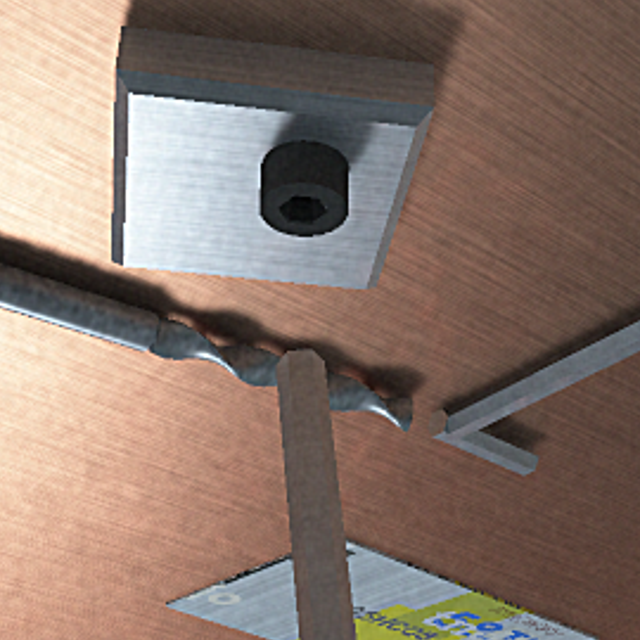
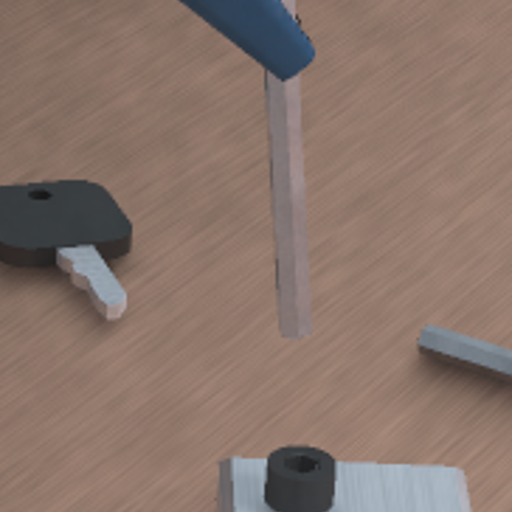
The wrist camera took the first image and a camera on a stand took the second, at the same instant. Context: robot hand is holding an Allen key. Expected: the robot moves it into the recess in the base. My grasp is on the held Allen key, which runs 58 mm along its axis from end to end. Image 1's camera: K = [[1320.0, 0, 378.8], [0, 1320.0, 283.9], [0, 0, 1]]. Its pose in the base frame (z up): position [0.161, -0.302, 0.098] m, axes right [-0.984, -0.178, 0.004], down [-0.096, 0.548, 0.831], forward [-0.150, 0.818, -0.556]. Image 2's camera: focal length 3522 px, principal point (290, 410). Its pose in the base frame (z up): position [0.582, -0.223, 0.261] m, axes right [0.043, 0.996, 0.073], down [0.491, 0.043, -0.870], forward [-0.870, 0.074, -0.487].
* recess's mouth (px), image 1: (303, 210)
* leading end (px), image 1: (299, 360)
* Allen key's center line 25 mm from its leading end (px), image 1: (322, 583)
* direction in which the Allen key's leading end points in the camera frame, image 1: [-0.12, -0.77, 0.63]
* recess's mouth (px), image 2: (301, 462)
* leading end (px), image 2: (295, 333)
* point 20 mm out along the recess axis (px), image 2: (312, 339)
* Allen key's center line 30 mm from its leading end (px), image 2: (284, 131)
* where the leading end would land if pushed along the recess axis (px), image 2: (284, 462)
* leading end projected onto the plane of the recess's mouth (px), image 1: (305, 197)

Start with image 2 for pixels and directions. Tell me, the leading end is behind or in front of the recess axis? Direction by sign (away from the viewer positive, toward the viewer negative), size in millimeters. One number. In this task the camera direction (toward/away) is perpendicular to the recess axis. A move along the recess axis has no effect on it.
-0.4

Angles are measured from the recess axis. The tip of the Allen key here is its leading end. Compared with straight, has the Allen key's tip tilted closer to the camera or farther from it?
Closer to the camera.

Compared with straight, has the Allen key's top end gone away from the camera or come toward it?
Away

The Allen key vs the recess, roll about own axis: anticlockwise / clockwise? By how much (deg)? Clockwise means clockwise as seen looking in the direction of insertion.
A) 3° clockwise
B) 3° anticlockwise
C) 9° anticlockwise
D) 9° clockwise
C

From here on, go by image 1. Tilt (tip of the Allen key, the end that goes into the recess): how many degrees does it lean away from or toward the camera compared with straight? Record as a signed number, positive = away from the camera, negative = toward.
6°

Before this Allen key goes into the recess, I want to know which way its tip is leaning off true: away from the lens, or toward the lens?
Away from the lens
